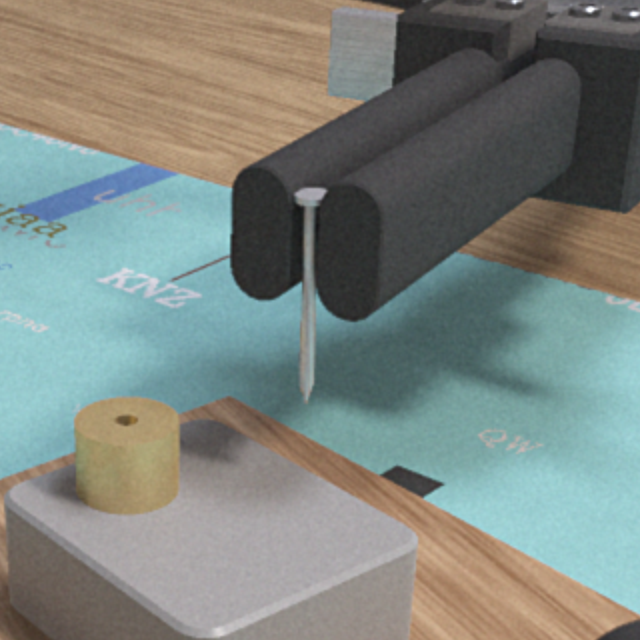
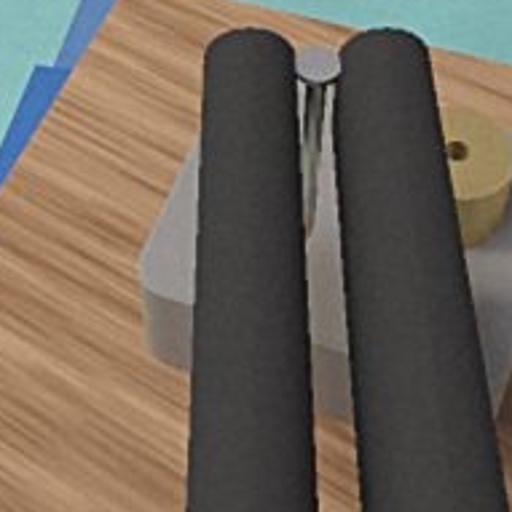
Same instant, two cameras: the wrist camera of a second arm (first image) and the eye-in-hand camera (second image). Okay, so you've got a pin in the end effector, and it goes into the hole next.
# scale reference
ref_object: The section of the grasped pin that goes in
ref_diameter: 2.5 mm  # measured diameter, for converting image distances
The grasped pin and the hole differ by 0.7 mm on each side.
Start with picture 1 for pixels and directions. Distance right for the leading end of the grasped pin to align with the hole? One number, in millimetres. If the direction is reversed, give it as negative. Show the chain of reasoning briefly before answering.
Leading end at (305, 402), hole at (126, 420)
Gap along the axis ≈ 2.2 mm
Pushed straight in, it lands at (304, 414)
Its miss has a component of 178.4 px right
Scale that way ≈ 6.05 px/mm
Offset = 178.4 / 6.05 = 29.5 mm
Answer: -29.5
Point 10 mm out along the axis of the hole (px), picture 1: (125, 365)
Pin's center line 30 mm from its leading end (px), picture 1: (311, 230)
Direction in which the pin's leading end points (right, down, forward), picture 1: [0.06, 0.86, 0.50]
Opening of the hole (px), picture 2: (456, 151)
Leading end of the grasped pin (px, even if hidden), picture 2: (303, 243)
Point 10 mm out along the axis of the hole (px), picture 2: (465, 107)
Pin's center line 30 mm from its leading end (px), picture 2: (315, 97)
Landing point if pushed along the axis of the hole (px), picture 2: (303, 252)
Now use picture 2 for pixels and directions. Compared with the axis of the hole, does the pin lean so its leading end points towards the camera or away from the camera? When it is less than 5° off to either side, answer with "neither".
neither
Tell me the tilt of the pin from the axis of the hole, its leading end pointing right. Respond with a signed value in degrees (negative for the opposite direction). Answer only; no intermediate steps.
-1
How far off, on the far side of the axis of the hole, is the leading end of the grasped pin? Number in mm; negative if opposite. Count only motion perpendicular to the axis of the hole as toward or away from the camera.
-22.2
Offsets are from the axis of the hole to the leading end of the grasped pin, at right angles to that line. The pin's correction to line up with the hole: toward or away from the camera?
Away
